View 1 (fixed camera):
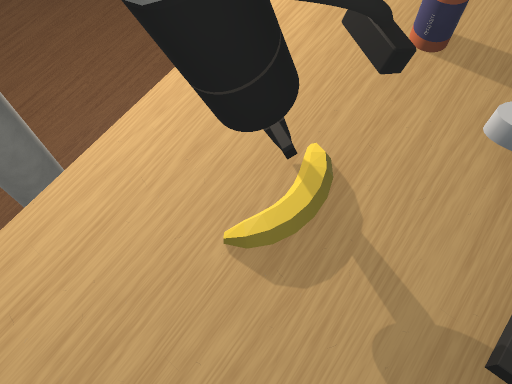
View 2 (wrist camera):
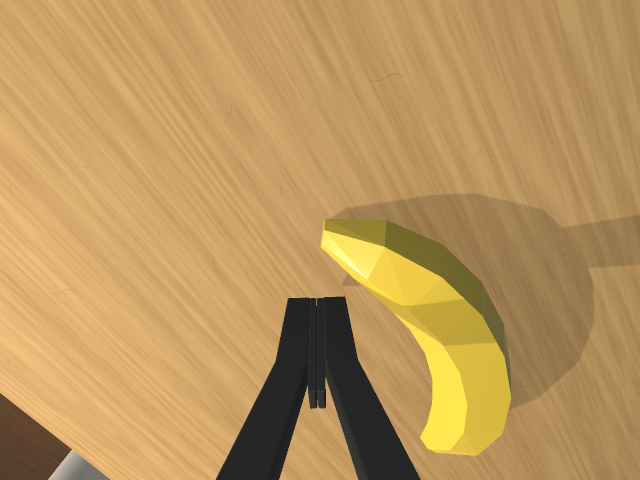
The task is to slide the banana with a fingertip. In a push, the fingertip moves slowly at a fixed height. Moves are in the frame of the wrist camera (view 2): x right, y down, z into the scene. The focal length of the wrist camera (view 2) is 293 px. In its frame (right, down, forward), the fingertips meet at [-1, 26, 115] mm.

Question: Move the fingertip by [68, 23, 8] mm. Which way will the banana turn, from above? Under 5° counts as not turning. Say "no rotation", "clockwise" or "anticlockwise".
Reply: clockwise
